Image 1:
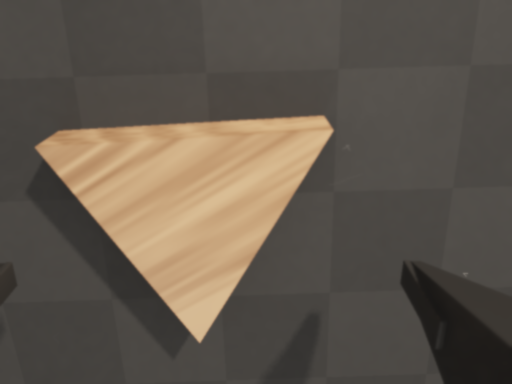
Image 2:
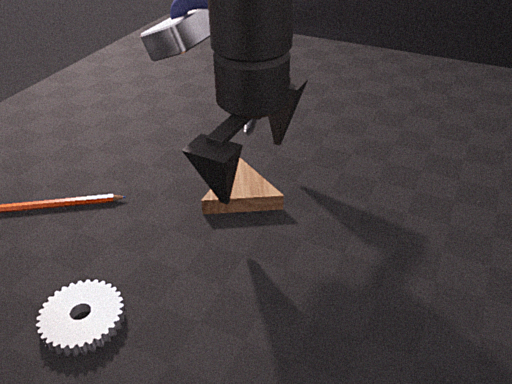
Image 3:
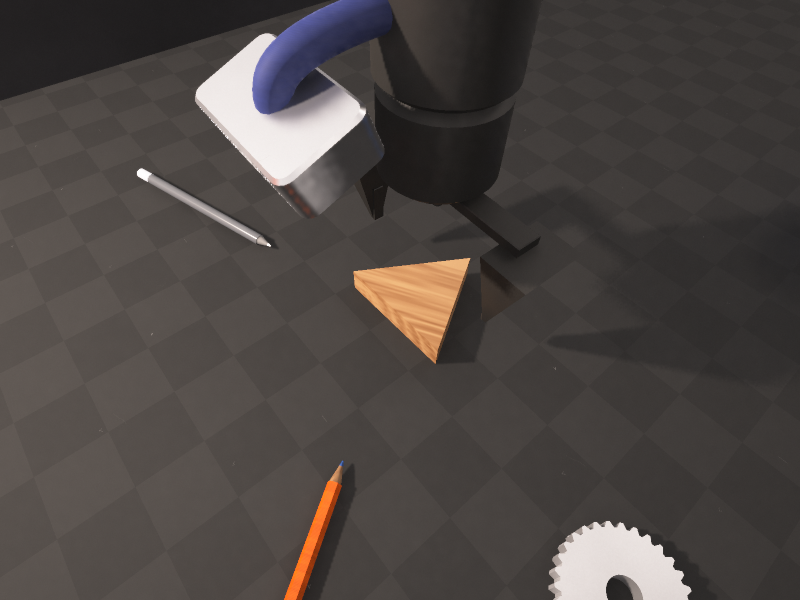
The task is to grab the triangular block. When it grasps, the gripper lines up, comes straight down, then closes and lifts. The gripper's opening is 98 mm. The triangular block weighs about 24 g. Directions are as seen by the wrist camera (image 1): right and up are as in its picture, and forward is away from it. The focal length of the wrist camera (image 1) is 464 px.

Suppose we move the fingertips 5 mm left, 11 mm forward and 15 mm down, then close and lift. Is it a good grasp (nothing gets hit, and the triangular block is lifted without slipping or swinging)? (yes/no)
no
